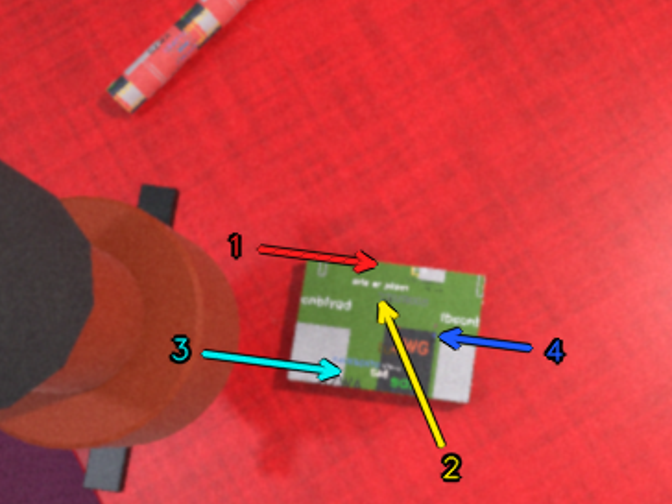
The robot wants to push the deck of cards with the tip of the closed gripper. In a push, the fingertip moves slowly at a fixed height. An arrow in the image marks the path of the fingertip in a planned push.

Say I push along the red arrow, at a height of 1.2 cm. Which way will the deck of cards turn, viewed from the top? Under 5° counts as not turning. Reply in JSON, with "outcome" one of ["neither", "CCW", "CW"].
{"outcome": "CW"}
